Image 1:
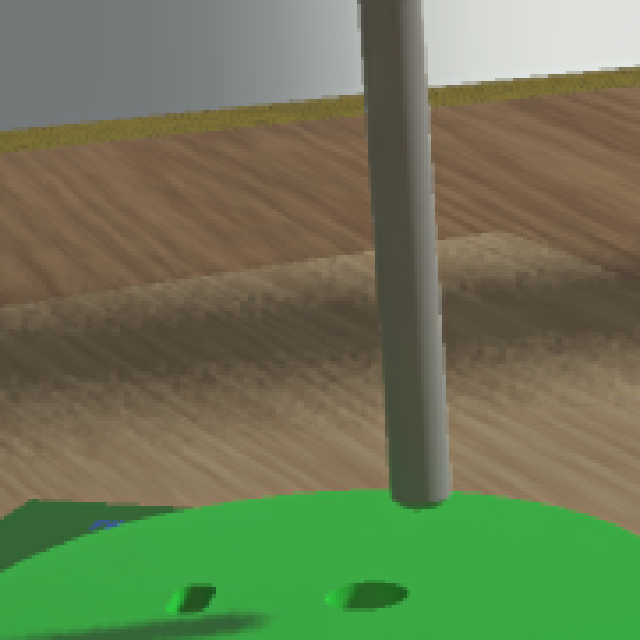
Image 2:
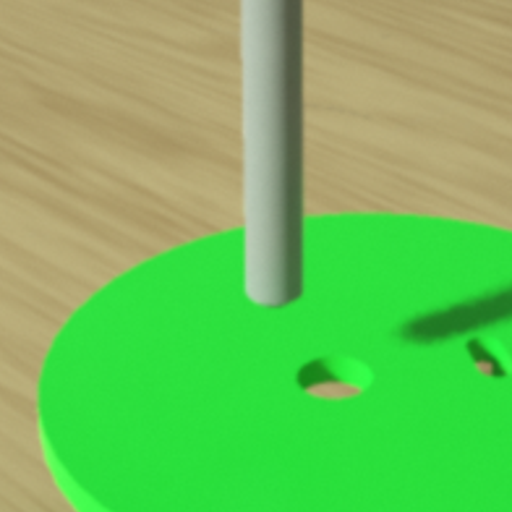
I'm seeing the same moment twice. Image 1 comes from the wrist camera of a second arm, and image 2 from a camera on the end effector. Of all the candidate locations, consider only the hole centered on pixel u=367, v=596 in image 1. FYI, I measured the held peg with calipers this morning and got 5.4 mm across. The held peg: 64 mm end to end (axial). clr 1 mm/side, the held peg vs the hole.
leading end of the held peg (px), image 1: (421,503)
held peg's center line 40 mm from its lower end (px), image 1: (393,48)
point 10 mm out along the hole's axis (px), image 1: (359,488)
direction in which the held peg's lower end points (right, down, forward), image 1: [0.04, 0.97, 0.25]
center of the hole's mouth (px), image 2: (334,376)
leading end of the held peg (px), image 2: (275,298)
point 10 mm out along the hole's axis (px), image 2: (334,286)
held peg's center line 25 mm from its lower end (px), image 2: (272,49)
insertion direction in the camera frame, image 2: [-0.03, 0.92, 0.39]
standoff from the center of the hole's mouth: 9 mm
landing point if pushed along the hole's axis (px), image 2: (275,378)
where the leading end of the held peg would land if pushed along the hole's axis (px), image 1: (427,598)
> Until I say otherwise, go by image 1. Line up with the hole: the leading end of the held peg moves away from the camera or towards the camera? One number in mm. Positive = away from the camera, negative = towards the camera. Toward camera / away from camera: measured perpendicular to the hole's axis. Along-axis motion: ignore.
+2
